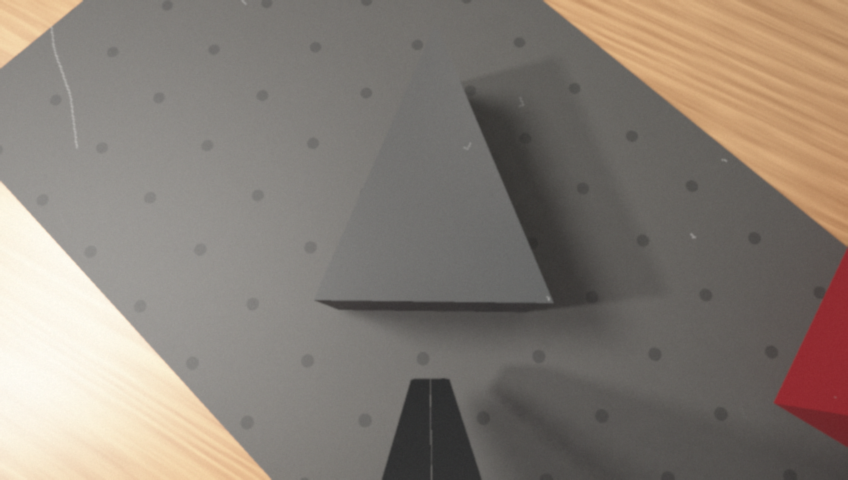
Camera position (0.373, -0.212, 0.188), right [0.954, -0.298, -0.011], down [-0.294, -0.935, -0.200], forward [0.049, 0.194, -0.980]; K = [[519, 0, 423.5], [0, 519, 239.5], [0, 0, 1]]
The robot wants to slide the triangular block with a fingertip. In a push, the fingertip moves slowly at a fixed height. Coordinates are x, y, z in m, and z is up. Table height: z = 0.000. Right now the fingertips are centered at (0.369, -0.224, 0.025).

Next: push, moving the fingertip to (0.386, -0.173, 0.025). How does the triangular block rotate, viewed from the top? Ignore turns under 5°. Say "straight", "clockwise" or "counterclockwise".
straight
